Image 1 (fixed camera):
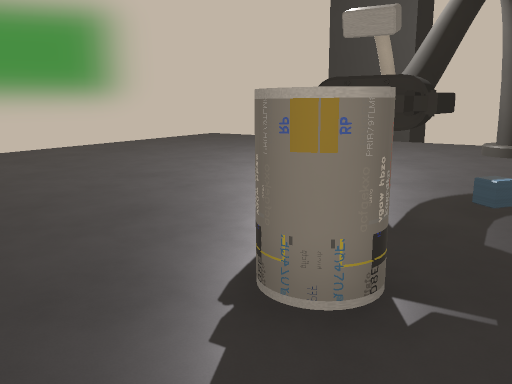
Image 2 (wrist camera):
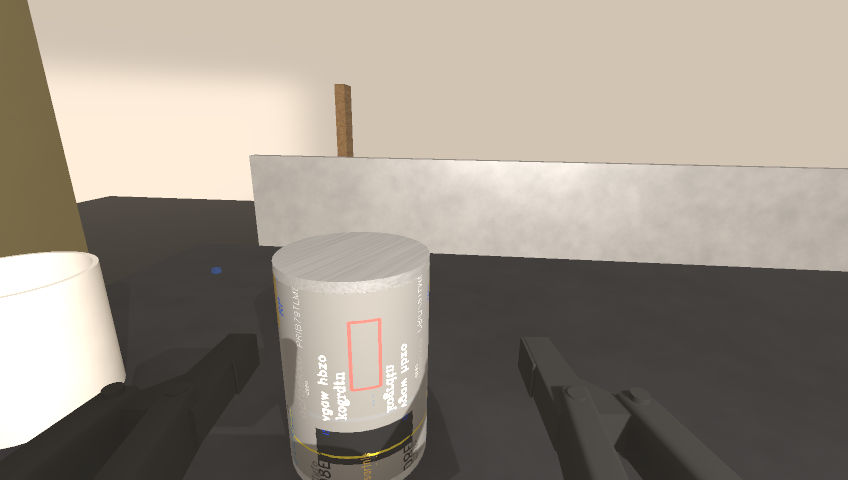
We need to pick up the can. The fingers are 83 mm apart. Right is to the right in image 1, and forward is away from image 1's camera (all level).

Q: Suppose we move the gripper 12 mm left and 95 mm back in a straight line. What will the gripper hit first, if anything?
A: The can
